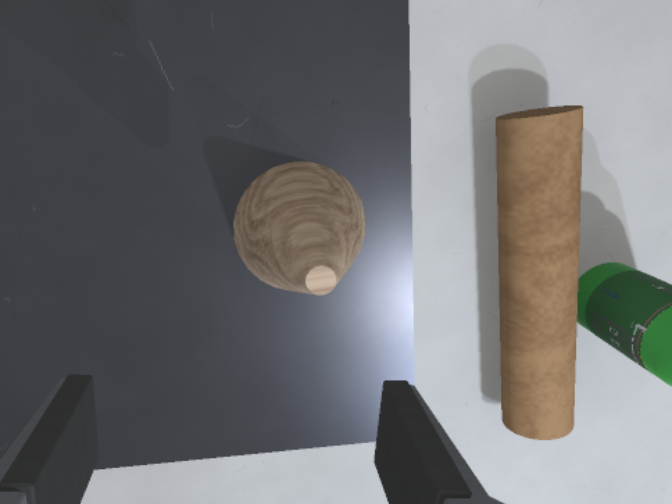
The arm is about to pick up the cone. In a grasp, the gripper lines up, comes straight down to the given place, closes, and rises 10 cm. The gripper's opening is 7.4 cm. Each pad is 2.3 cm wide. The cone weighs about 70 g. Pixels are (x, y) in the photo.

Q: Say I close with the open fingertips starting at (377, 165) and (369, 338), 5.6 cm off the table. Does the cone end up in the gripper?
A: No.
